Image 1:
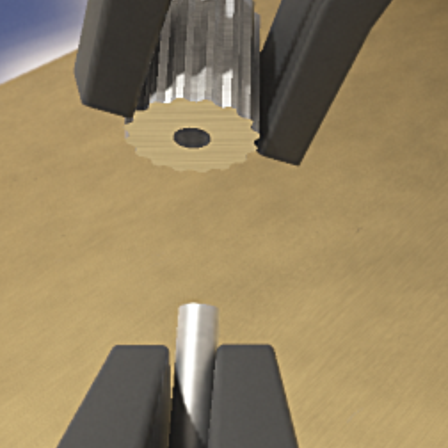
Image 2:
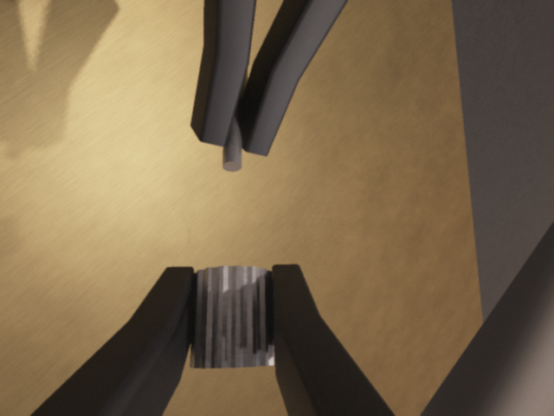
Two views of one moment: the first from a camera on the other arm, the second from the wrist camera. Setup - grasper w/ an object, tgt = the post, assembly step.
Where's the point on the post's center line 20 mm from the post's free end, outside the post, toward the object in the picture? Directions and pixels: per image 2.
(231, 229)

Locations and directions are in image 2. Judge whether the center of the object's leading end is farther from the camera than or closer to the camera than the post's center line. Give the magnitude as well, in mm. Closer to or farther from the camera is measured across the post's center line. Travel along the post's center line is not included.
farther, 8 mm

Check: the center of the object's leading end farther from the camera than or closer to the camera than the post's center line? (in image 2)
farther

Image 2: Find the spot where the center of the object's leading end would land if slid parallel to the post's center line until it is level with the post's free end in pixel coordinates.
(234, 179)

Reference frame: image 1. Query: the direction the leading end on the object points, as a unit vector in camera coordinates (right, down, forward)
[-0.01, 0.92, -0.40]

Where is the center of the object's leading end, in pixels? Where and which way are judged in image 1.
(192, 138)

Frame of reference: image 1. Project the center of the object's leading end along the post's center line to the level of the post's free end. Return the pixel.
(178, 321)

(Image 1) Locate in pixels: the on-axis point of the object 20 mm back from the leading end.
(197, 37)

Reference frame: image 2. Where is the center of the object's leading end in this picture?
(233, 273)

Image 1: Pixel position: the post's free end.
(199, 309)

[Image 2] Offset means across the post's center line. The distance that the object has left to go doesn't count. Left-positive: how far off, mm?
-1 mm

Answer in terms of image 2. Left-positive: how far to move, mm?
1 mm

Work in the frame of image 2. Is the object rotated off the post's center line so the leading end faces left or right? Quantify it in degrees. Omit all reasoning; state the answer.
0°

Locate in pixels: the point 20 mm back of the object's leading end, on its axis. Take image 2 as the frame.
(232, 350)

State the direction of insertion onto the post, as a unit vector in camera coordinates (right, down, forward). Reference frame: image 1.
[-0.04, 0.94, -0.33]

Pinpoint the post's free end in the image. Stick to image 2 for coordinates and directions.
(232, 166)

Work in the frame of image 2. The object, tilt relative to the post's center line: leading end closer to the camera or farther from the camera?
closer

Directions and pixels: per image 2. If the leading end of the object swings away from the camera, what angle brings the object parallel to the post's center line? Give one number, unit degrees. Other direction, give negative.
5

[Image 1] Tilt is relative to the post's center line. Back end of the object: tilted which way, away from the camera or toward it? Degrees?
Away from the camera, 5°

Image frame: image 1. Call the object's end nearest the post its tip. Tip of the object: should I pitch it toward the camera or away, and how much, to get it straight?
Away, 5°
